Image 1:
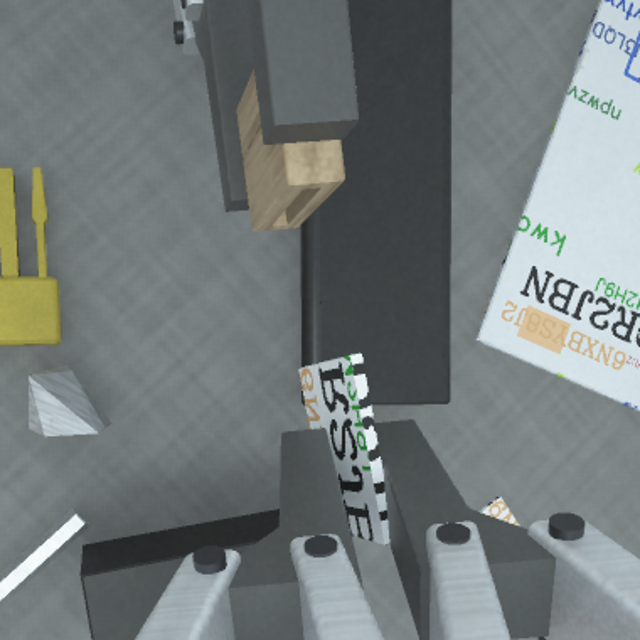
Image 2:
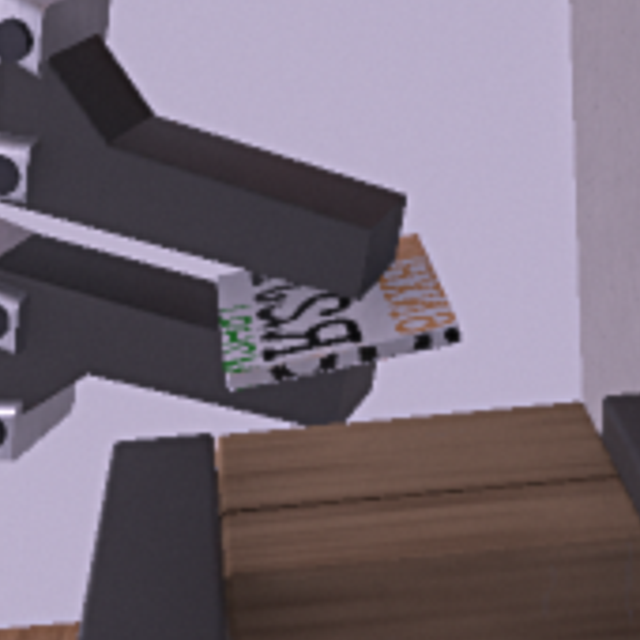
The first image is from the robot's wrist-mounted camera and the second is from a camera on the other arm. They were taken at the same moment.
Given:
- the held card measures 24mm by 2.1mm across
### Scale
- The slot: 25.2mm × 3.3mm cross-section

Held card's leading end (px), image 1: (327, 361)
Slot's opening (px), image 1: (294, 209)
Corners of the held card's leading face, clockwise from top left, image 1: (298, 368), (350, 354), (361, 352), (308, 366)
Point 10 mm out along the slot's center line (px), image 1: (301, 265)
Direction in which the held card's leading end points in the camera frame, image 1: [-0.19, -0.98, -0.07]
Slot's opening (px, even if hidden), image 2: (401, 466)
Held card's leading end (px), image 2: (343, 358)
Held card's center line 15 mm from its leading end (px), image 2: (330, 309)
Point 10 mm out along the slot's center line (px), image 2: (387, 415)
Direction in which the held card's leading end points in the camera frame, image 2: [0.01, 0.42, -0.91]
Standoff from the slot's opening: 28 mm
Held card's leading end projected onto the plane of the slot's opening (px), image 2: (373, 487)
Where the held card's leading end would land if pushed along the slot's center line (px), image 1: (308, 204)
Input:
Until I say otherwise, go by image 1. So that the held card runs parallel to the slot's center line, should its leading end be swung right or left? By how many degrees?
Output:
3° right
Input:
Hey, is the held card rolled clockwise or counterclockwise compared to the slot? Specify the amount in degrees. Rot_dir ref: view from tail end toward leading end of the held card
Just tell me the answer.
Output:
7° clockwise
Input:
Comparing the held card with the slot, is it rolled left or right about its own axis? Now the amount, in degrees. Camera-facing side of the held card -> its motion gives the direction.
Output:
7° right
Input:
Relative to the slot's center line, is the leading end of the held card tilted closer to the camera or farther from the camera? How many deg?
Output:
1° closer
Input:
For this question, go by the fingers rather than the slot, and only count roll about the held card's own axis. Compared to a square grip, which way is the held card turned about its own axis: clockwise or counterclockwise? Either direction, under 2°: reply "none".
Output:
Clockwise
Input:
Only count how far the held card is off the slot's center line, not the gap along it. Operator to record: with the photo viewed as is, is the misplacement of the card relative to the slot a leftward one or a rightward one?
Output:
Rightward
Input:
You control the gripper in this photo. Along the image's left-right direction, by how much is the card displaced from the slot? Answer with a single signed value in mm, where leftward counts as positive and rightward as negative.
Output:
-2 mm
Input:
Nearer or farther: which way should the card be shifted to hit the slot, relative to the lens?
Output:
Farther
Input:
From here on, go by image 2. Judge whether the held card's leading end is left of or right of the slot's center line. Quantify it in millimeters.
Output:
3 mm left
